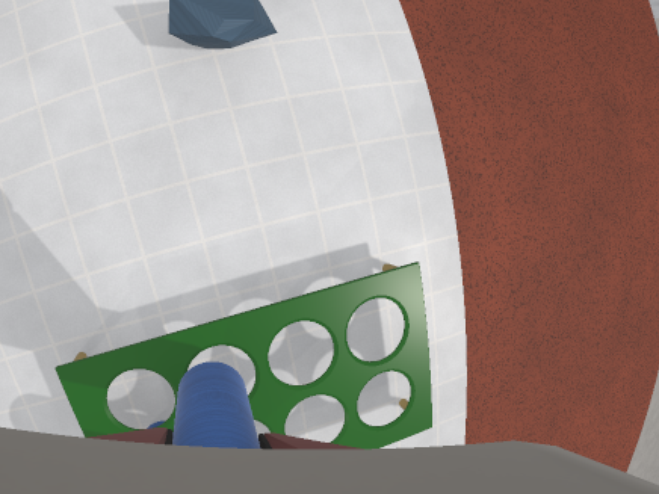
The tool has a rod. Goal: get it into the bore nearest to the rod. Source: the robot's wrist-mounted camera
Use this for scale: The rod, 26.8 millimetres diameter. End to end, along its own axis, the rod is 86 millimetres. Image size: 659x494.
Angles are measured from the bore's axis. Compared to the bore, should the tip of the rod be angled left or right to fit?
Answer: Left.
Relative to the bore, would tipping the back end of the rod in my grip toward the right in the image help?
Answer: Yes
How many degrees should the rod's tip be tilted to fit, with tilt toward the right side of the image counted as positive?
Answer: -3°
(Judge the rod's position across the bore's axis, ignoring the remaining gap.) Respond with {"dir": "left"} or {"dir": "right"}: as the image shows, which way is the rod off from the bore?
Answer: {"dir": "left"}
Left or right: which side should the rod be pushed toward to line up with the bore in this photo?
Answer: right
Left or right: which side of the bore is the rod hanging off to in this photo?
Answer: left
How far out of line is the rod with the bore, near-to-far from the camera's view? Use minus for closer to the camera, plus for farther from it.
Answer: -1 mm
